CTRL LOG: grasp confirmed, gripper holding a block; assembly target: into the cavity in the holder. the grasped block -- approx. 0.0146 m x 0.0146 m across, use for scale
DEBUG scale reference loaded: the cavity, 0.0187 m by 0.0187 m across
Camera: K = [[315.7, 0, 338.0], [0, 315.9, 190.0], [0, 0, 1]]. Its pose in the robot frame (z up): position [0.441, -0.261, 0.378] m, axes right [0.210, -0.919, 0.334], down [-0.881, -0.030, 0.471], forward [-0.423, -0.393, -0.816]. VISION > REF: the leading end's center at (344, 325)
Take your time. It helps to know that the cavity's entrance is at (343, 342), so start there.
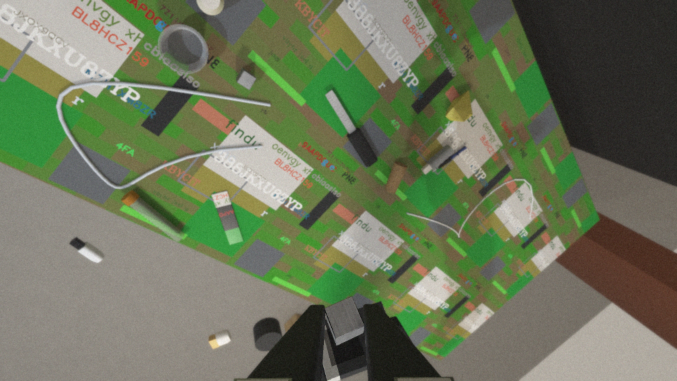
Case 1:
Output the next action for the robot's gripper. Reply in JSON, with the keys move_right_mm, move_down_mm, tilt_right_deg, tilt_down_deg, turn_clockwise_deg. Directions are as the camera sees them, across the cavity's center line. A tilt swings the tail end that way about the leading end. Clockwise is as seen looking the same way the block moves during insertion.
{"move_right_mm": -0.8, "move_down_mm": 4.4, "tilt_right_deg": -1, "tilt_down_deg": -4, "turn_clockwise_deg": 5}
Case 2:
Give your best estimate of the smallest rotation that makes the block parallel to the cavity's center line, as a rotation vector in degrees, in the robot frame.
[-1, 4, -1]
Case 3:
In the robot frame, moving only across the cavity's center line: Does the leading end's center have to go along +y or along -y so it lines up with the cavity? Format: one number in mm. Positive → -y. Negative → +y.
-1.7
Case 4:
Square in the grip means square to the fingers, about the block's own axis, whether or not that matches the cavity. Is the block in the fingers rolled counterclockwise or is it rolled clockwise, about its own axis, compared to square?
counterclockwise
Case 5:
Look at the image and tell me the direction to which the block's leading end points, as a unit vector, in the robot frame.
[-0.84, -0.36, -0.42]
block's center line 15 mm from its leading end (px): (344, 319)
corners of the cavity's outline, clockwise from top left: (322, 330), (353, 319), (364, 354), (331, 366)
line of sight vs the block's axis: 10°
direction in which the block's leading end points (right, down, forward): [0.01, 0.55, 0.83]
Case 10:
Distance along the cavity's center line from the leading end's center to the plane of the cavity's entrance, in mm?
Can't tell exactly from nearly end-on: probably 5 to 25 mm. A side view would settle it.
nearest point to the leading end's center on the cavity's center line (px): (342, 334)
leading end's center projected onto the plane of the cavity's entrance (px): (344, 333)
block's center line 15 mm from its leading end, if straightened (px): (343, 316)
